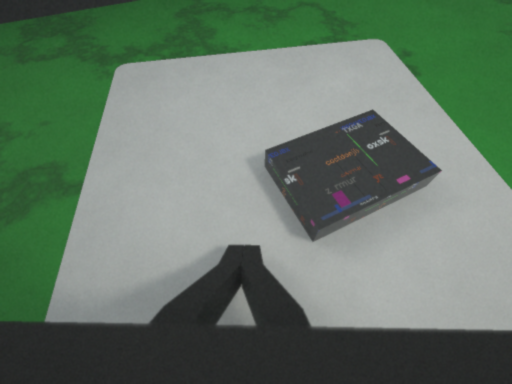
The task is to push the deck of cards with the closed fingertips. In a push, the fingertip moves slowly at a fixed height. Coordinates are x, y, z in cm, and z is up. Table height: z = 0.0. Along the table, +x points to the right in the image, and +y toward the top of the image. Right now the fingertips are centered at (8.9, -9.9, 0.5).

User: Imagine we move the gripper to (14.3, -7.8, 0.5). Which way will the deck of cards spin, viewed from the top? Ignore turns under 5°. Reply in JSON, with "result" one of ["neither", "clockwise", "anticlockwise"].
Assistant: {"result": "anticlockwise"}

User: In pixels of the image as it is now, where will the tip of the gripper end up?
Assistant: (332, 220)

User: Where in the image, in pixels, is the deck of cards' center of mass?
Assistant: (346, 168)

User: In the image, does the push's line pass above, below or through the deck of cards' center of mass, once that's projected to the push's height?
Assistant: Below it
